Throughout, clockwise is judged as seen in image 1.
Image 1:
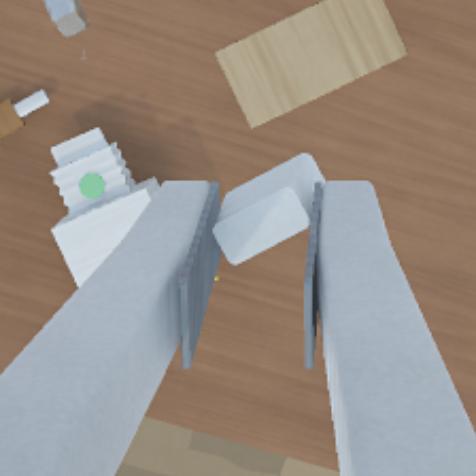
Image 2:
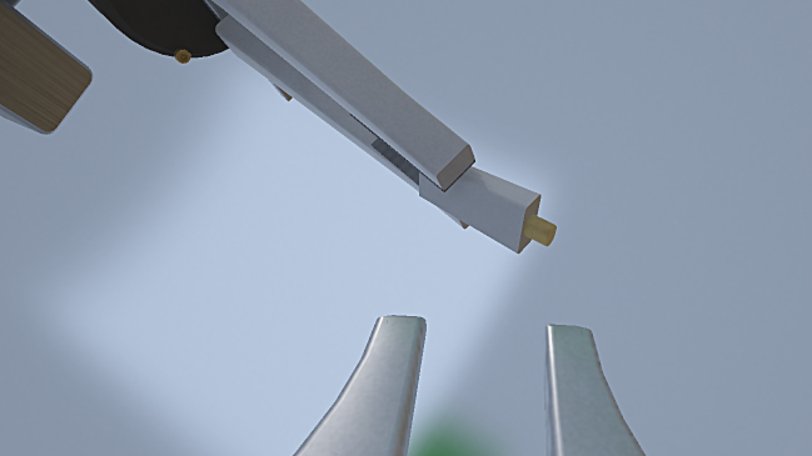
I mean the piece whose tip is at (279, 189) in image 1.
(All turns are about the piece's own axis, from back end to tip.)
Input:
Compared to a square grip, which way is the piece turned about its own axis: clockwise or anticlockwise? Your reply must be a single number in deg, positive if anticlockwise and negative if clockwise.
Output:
28
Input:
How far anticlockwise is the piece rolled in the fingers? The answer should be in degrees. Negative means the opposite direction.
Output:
28
